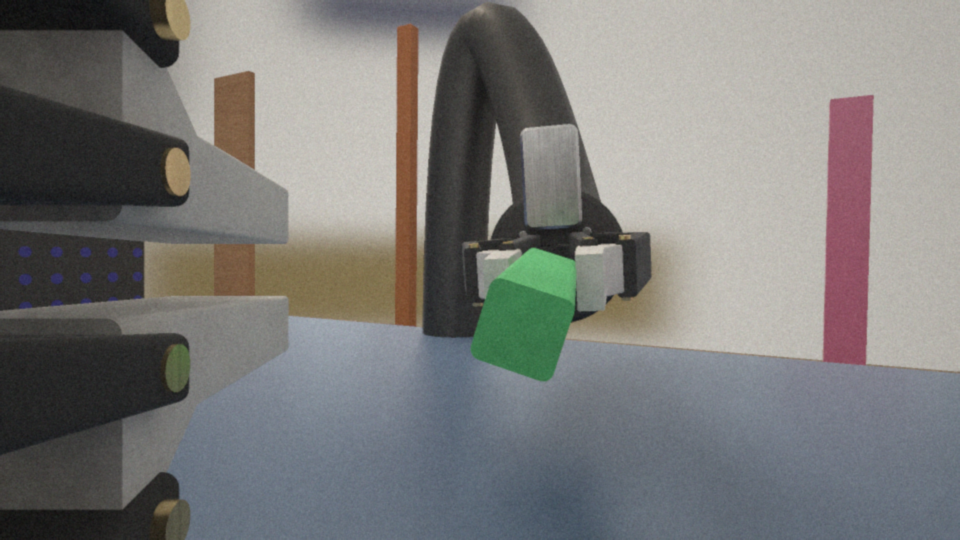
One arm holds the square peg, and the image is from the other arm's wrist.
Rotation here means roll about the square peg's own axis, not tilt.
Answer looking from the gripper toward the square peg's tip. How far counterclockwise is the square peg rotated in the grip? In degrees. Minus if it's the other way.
+21
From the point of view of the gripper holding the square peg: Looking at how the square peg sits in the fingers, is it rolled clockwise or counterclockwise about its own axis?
counterclockwise
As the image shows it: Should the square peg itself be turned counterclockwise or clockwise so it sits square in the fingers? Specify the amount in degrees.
21° counterclockwise
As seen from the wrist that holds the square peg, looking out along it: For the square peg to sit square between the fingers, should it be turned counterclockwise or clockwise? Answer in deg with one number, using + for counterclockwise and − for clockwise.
-21
